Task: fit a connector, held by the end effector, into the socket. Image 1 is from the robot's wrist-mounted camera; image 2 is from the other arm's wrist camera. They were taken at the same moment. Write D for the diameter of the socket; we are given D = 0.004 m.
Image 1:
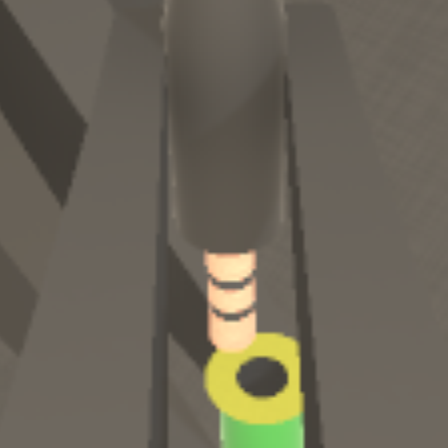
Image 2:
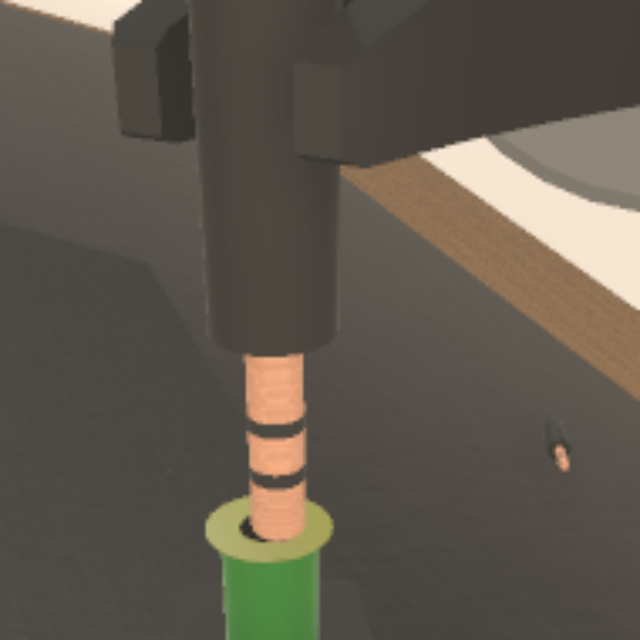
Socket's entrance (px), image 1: [262, 377]
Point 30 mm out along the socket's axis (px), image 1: [260, 90]
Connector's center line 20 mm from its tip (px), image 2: [270, 226]
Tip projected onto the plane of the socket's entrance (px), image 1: [233, 351]
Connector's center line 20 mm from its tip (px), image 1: [227, 155]
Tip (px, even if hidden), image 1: [232, 337]
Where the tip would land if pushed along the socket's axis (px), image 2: [279, 553]
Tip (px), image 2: [278, 532]
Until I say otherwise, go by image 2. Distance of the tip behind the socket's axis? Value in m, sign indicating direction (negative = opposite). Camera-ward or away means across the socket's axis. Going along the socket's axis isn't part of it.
-0.0033
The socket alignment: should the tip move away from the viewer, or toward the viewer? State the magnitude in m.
0.0033 m away
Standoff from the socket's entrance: 0.0017 m
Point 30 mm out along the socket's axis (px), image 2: [253, 50]
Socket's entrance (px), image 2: [268, 527]
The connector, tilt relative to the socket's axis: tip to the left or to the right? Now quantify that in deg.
0°
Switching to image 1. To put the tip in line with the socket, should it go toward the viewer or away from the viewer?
Toward
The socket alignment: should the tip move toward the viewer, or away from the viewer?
Toward
